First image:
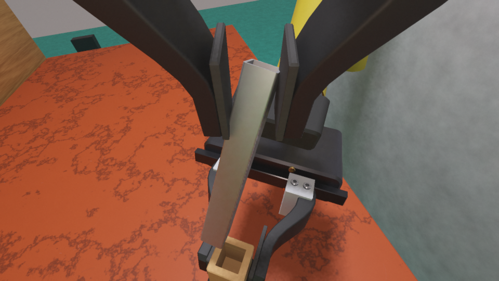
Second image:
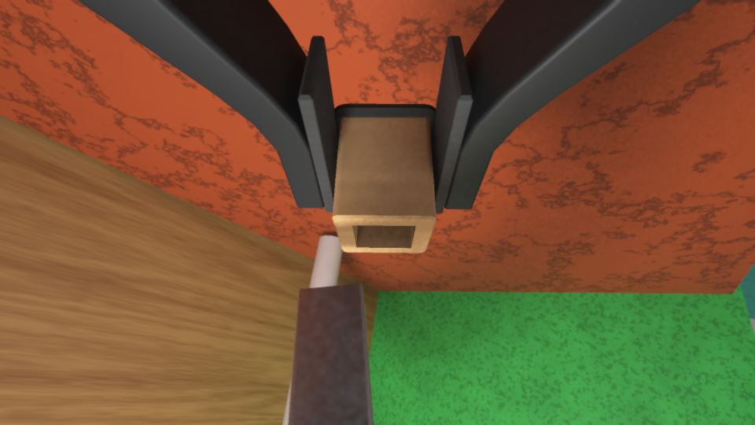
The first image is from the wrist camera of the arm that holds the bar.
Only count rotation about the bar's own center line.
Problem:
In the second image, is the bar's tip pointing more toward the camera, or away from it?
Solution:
away

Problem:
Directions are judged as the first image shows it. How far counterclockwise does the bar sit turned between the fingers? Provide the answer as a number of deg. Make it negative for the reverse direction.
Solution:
-15
